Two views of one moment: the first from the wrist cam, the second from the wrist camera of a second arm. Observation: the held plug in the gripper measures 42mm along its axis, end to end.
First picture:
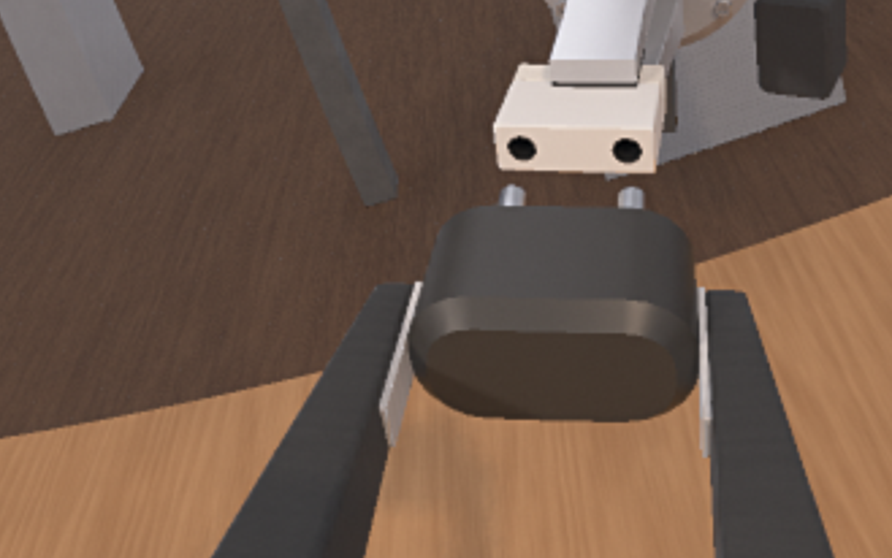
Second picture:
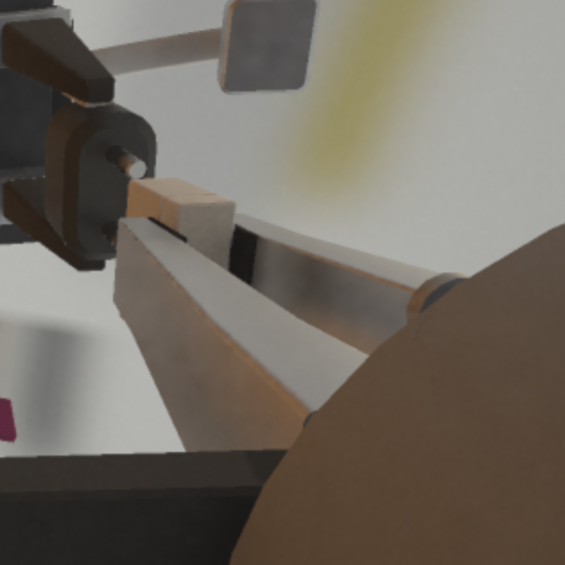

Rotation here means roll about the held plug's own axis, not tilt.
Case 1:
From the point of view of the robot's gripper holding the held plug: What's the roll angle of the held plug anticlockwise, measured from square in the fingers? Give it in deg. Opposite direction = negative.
0
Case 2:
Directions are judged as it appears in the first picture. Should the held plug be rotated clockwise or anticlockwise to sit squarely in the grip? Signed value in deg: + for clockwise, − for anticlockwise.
0
